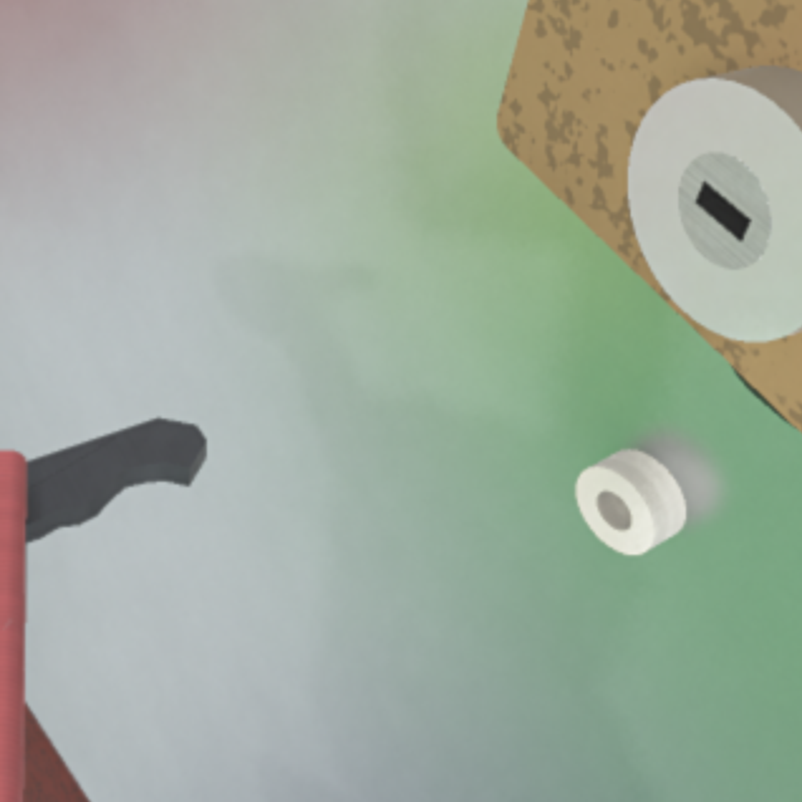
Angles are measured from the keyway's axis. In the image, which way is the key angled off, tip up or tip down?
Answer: Tip up
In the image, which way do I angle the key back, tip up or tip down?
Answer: Tip down
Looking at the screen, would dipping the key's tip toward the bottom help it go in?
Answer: Yes
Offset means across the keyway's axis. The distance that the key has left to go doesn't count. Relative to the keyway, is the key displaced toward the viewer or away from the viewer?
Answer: Away from the viewer
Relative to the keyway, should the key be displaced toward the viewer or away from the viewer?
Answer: Toward the viewer
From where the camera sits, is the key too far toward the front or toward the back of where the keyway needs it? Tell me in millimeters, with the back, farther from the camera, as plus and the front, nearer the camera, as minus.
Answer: +3.1 mm
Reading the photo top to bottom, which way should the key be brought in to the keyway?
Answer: Toward the top
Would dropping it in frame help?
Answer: No
